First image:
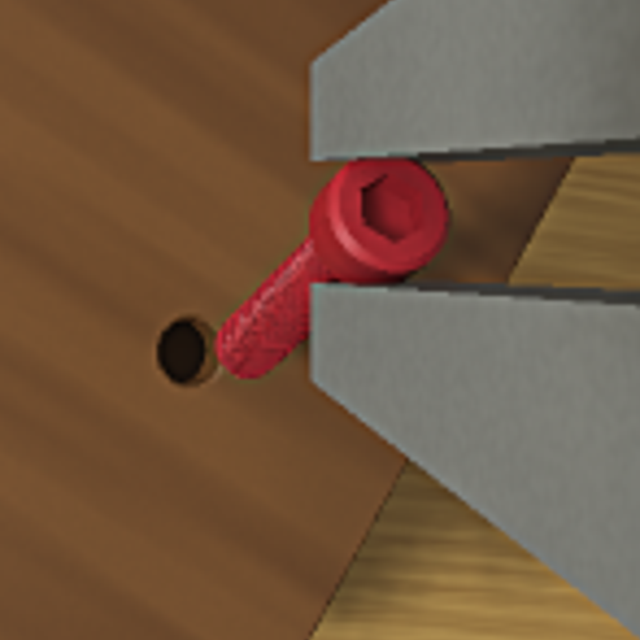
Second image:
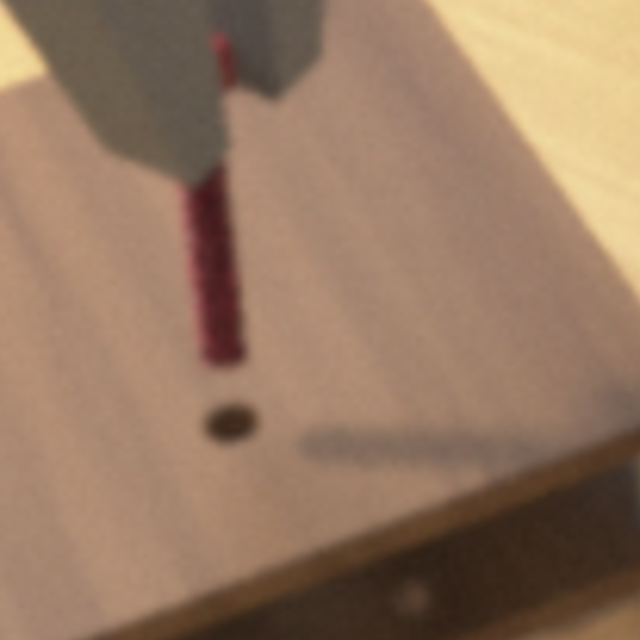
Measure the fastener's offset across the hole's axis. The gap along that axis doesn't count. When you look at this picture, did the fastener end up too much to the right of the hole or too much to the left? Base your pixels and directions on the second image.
right
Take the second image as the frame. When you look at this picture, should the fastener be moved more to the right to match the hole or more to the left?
left
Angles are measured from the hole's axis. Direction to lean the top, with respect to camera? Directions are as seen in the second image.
Toward the camera.
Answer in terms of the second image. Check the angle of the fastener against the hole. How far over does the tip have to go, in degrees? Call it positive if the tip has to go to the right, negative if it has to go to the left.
+9°
